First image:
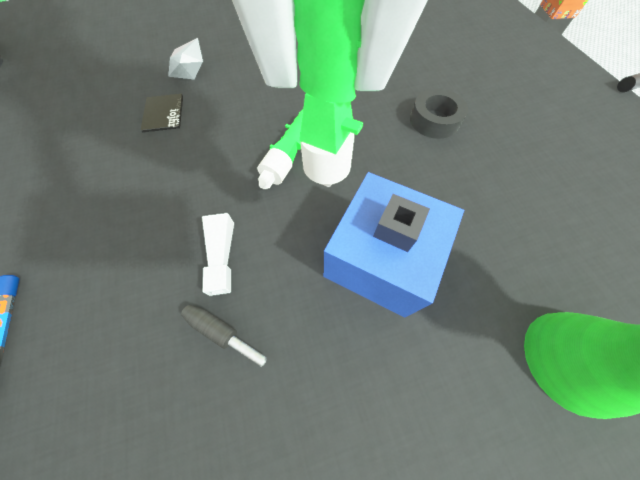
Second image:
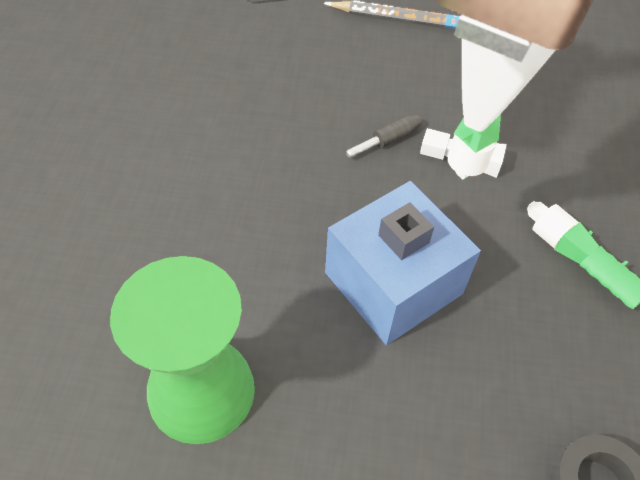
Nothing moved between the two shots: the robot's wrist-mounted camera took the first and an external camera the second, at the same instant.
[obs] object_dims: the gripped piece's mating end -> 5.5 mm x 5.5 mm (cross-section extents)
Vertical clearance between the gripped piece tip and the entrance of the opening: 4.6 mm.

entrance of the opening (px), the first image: (404, 215)
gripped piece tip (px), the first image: (326, 182)
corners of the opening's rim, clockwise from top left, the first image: (399, 205), (416, 212), (410, 226), (392, 219)
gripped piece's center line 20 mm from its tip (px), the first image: (326, 137)
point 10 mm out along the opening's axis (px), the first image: (413, 199)
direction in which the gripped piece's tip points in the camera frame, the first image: [0.02, 0.44, 0.90]
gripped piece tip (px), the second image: (462, 175)
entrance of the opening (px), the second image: (407, 222)
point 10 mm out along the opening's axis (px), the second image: (411, 206)
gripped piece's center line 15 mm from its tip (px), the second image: (472, 148)
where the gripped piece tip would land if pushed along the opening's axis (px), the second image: (460, 183)
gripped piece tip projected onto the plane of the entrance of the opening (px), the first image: (326, 190)

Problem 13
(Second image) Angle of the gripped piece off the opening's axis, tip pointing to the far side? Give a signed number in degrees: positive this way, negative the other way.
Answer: -1

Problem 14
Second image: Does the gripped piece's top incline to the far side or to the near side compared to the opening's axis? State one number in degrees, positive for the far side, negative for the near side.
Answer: 1

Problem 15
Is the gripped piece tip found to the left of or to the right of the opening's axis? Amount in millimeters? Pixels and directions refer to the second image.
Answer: 15.0 mm right

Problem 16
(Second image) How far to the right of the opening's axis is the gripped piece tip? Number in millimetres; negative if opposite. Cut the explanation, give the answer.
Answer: 15.0

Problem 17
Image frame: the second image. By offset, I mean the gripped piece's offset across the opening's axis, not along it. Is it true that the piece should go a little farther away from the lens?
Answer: No

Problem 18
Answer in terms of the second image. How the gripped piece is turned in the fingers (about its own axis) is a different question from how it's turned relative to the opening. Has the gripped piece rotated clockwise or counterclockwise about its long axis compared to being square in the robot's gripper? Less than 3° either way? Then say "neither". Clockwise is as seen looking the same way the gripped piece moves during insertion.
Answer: clockwise

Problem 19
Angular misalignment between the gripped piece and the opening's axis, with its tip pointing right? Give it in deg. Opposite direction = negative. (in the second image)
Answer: -1

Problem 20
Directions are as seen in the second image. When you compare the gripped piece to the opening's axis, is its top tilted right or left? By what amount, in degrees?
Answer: 1° right
